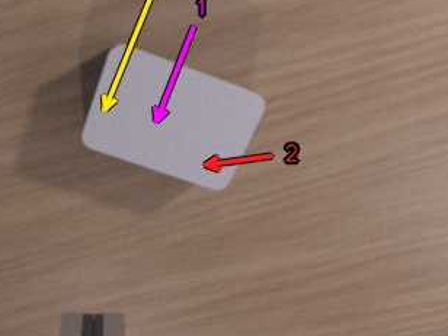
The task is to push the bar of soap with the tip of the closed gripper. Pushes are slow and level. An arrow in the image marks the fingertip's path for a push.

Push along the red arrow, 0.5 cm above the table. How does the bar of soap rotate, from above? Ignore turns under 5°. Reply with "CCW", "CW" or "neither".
CW
